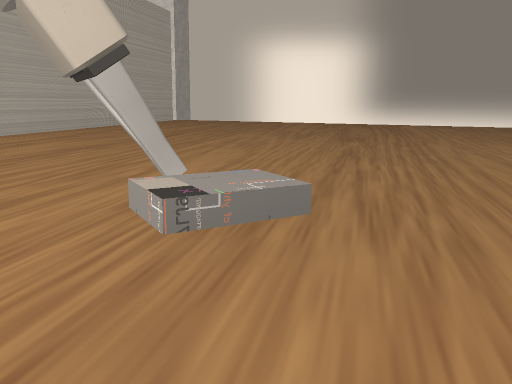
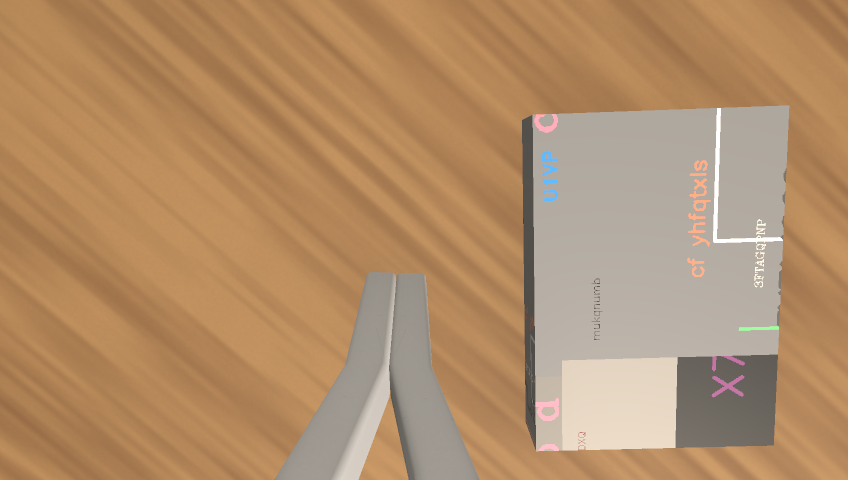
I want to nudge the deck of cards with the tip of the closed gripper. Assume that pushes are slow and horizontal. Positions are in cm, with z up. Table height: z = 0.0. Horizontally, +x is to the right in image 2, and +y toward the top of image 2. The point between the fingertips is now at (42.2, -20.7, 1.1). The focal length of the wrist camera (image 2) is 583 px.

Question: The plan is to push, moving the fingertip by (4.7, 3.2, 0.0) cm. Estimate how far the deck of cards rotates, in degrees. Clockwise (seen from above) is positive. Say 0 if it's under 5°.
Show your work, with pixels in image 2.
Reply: The push goes from (396, 292) to (588, 164).
In image 2, it goes mostly right.
The center of mass is at (644, 278). Projected to the push's height, it's at (648, 281).
The push's line passes above the center of mass.
Pushing right, above the center of mass, turns it clockwise.
Answer: 25
